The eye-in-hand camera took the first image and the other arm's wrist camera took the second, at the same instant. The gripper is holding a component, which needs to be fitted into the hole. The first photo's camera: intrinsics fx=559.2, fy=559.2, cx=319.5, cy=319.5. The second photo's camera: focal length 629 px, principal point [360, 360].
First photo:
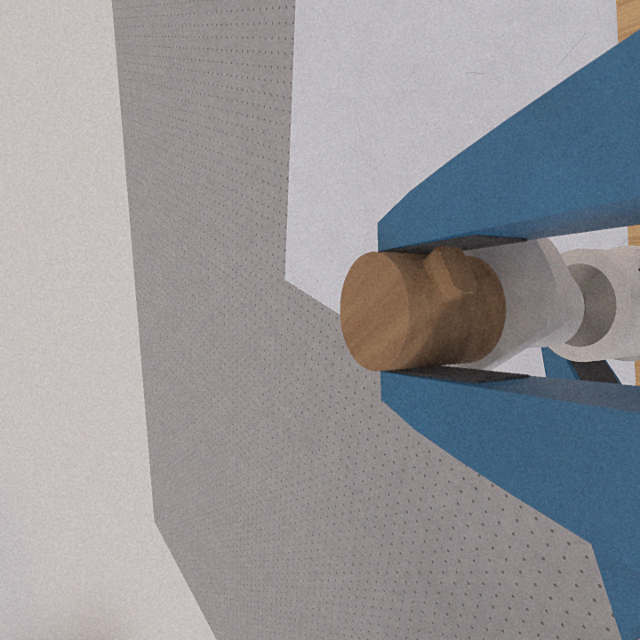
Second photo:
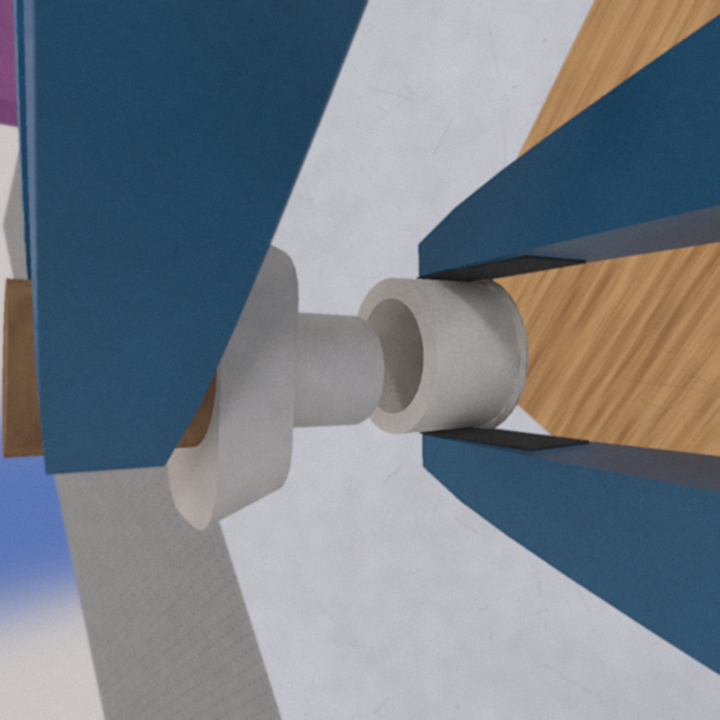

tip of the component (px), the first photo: [550, 307]
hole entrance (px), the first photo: [577, 305]
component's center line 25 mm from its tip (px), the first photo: [492, 308]
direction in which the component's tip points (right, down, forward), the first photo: [0.87, -0.03, 0.50]
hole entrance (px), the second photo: [389, 356]
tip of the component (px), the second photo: [356, 370]
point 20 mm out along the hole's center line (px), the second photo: [308, 357]
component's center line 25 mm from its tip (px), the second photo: [247, 369]
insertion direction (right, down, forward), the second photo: [0.86, -0.02, 0.51]
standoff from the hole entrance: 7.9 mm
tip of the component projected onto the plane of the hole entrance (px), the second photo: [386, 369]
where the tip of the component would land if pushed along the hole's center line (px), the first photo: [568, 306]
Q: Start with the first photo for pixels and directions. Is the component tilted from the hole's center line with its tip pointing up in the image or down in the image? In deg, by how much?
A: 1° down
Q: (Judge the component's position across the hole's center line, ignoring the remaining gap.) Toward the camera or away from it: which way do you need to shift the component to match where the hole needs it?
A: Toward
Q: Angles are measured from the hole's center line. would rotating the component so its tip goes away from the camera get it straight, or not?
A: no
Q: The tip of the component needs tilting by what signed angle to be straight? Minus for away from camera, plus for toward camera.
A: +2°
